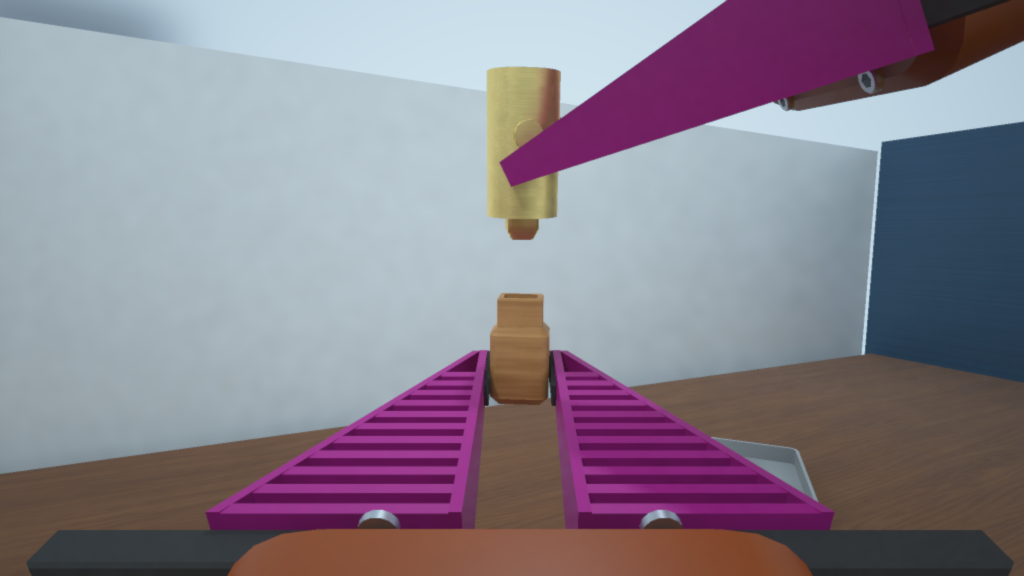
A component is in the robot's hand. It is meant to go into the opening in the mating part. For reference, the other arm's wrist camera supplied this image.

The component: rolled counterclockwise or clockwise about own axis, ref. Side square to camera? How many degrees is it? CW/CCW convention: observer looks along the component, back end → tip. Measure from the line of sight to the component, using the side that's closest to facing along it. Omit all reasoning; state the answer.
Counterclockwise, 9°

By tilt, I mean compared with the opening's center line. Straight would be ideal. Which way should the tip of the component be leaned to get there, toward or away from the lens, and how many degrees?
Toward the lens, 4°

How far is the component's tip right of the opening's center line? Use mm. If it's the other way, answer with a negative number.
0.0

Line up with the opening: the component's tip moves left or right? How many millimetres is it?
0.0 mm

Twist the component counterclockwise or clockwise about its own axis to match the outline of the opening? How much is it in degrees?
Clockwise, 12°

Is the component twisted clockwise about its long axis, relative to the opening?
No

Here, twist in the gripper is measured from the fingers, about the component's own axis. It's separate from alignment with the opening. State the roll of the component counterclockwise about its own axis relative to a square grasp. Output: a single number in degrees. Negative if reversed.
12

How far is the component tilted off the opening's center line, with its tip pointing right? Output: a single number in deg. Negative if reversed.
0
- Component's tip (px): (521, 238)
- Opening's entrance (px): (521, 296)
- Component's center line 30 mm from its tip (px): (523, 93)
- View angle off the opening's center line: 79°
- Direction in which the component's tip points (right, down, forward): [-0.01, 0.97, 0.24]
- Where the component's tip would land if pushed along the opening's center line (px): (521, 295)
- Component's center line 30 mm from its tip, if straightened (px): (523, 94)
